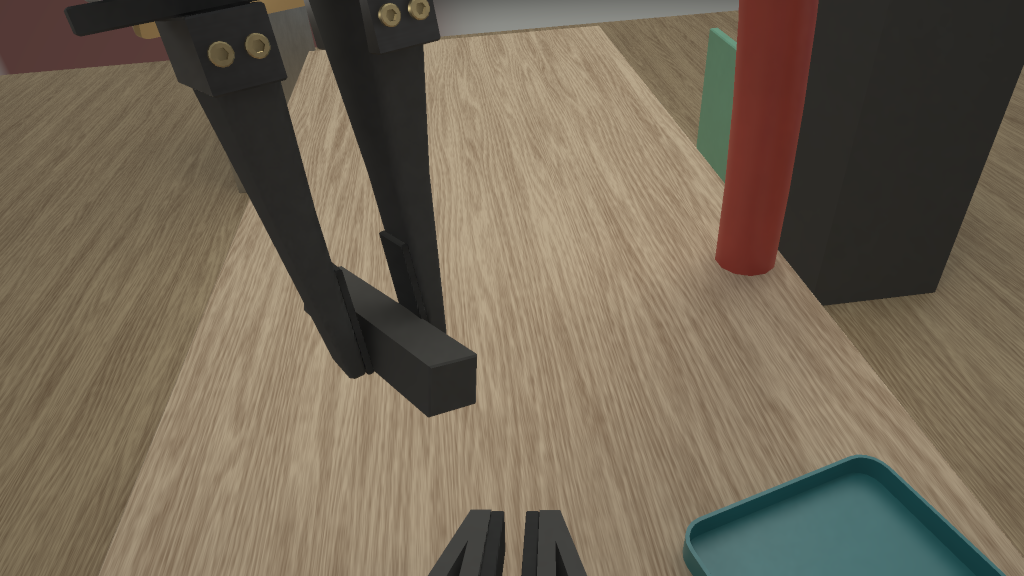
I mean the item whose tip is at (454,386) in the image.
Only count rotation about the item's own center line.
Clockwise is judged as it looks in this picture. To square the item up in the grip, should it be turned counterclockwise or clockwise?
counterclockwise
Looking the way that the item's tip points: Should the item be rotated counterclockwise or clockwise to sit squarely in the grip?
clockwise
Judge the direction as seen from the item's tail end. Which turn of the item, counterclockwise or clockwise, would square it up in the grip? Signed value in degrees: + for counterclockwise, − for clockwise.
-15
